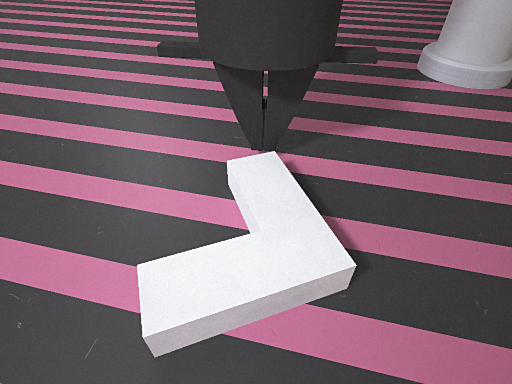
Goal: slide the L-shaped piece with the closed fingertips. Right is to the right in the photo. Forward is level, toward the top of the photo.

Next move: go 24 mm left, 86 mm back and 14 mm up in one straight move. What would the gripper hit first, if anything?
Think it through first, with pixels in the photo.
Path of the gripper's tip: (263, 144) to (213, 228)
Height above the table: 7 mm to 21 mm
After 15 mm, a finger hits the L-shaped piece at (274, 151).
Answer: The L-shaped piece
